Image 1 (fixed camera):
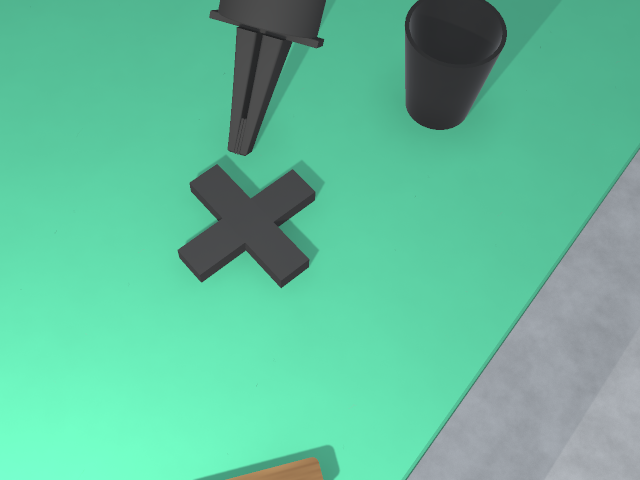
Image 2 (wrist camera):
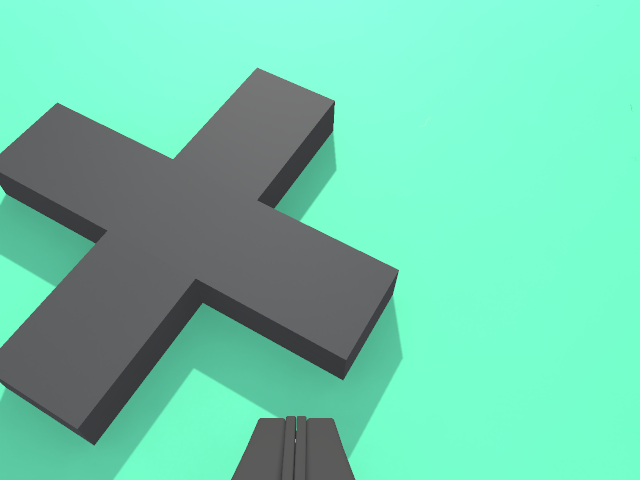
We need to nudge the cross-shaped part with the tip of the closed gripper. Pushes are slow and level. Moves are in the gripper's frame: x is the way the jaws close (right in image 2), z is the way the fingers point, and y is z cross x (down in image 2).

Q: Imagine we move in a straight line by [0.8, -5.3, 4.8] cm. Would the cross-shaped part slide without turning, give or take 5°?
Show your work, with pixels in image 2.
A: The push goes from [296, 450] to [328, 188].
In image 2, it goes mostly up.
The center of mass is at [187, 229]. Projected to the push's height, it's at [186, 224].
The push's line passes right of the center of mass.
Pushing up, right of the center of mass, turns it counterclockwise.
Answer: No

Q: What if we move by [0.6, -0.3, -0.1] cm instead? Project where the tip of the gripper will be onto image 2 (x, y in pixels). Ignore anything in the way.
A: [323, 438]
